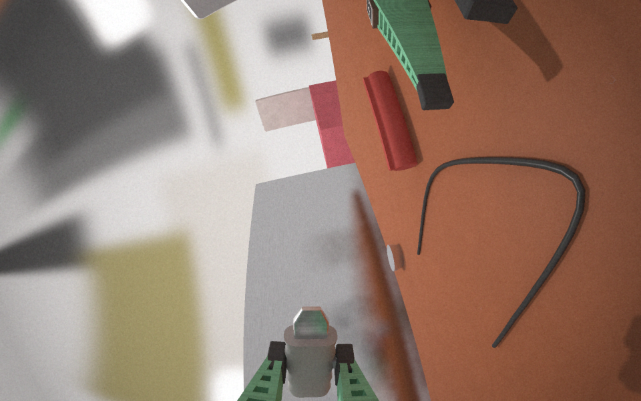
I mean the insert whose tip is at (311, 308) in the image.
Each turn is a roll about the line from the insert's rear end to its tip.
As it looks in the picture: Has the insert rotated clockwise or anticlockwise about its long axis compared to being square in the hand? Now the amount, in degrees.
4° anticlockwise
